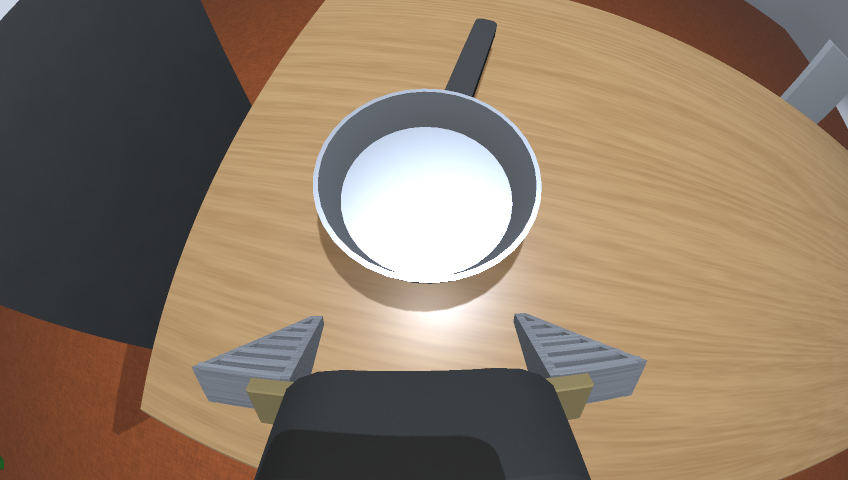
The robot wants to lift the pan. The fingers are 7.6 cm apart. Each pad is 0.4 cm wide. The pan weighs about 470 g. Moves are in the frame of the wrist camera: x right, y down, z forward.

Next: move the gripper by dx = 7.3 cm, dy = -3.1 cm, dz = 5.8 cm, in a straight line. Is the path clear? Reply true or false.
true
